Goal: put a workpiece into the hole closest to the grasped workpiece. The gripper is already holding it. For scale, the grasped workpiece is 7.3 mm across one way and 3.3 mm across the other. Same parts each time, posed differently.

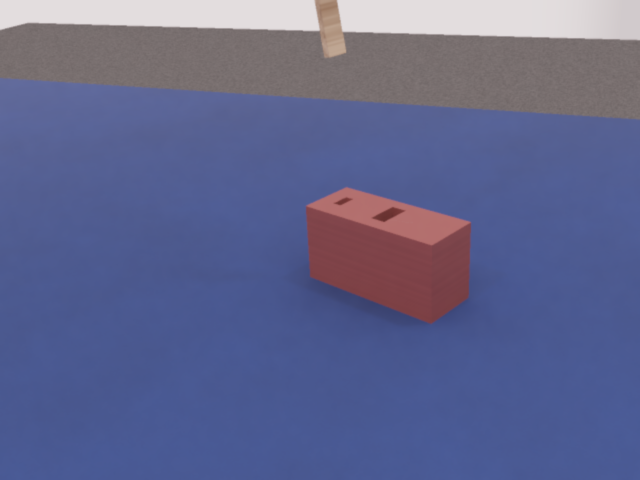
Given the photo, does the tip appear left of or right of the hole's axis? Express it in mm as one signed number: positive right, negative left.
-1
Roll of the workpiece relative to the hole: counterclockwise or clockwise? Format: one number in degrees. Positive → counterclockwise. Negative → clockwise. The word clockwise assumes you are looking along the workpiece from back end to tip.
-13
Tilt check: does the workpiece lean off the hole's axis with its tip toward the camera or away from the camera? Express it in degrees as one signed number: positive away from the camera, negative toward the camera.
-4
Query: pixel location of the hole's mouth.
(343, 201)
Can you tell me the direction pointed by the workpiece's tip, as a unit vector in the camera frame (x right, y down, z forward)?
[0.18, 0.92, 0.36]

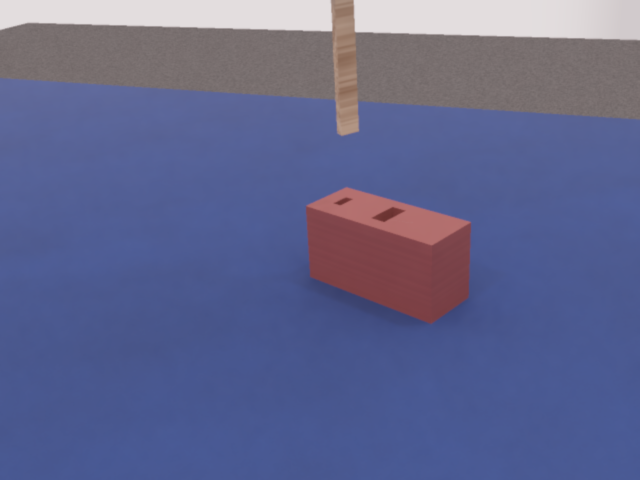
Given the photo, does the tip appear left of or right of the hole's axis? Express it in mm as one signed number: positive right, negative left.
3
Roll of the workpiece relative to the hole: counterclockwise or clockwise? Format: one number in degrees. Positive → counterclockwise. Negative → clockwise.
-20
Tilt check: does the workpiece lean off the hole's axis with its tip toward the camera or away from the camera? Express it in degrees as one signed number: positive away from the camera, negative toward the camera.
5
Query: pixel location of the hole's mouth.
(343, 201)
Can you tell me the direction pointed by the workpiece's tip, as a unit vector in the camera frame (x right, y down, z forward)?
[0.06, 0.86, 0.50]
